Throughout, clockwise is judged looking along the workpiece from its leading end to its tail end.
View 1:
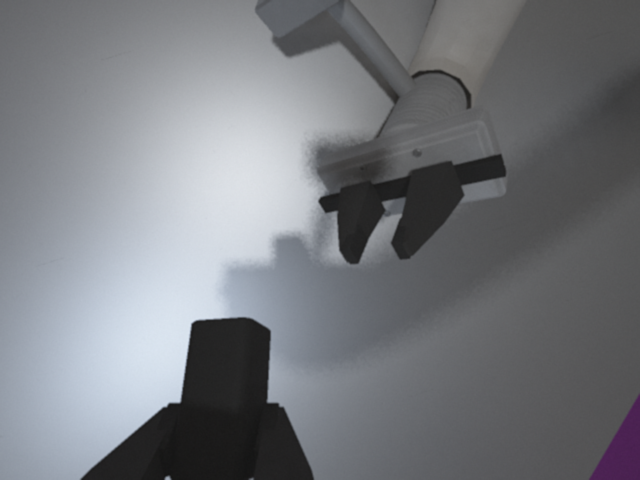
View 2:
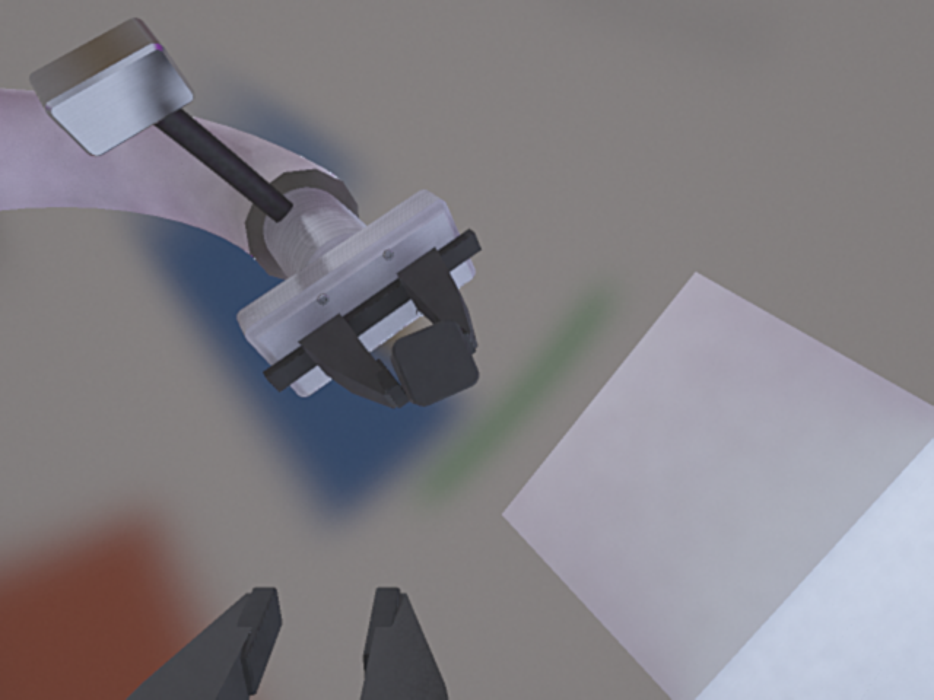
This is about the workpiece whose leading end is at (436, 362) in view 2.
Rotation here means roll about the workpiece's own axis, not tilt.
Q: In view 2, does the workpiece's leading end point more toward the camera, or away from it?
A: toward
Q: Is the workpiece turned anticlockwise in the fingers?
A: no
